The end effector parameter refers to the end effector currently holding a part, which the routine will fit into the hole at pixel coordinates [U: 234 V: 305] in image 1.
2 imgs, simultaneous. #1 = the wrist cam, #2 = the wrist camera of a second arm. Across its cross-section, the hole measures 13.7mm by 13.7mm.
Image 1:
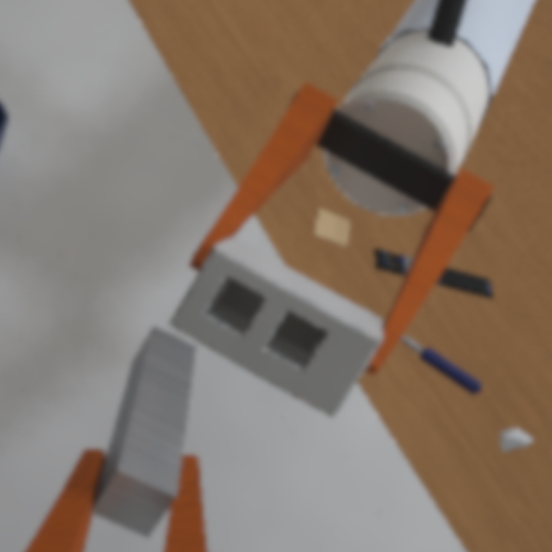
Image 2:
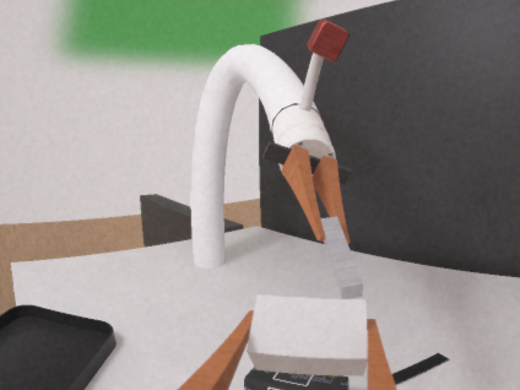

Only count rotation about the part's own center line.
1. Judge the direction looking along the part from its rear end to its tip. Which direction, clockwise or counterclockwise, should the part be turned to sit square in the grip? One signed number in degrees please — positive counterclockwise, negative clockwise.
26.9
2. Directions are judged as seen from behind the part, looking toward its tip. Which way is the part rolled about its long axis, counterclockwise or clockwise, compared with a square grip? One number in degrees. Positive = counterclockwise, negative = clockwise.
-26.9
